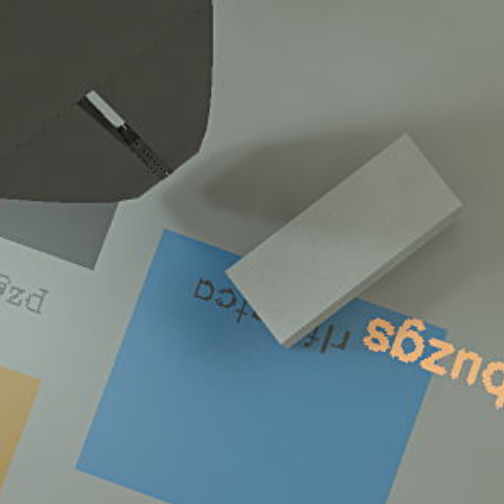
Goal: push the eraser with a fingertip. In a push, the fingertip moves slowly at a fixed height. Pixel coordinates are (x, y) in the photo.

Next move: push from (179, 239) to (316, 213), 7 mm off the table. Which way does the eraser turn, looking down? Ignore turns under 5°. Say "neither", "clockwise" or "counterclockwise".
neither
